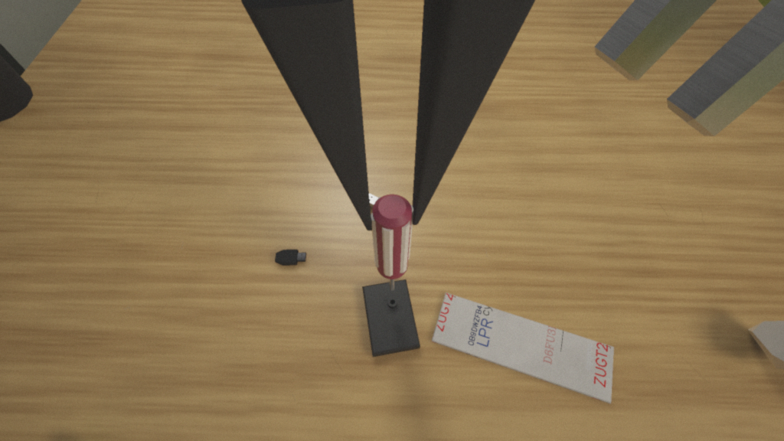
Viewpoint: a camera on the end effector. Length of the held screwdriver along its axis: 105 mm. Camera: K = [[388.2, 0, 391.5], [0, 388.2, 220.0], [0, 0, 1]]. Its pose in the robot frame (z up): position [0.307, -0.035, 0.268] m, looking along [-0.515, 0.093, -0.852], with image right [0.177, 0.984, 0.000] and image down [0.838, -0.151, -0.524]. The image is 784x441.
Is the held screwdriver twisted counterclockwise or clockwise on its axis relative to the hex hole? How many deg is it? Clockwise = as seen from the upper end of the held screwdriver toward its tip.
Can't tell exactly from this view: somewhere between 41.0° clockwise and 17.0° counterclockwise. A closer look or another angle would help.
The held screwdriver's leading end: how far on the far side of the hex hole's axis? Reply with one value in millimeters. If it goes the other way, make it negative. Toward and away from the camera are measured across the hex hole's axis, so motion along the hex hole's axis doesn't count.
2.9
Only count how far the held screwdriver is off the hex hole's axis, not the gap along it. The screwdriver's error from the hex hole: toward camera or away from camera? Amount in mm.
Away from camera, 2.9 mm.
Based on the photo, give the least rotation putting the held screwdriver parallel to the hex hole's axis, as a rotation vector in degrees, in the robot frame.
[0, 0, 0]
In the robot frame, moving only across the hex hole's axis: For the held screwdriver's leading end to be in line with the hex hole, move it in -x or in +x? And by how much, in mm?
+x, 2.9 mm
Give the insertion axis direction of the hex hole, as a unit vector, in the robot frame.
[0.00, 0.00, -1.00]
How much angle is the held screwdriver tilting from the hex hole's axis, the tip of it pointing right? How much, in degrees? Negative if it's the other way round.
0.0
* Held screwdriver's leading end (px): x=392, y=288
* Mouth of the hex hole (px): x=392, y=301
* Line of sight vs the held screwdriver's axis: 21.6°
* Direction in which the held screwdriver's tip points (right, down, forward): [0.00, 0.52, 0.85]
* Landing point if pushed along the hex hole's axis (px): x=392, y=298
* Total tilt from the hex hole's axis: 0.0°
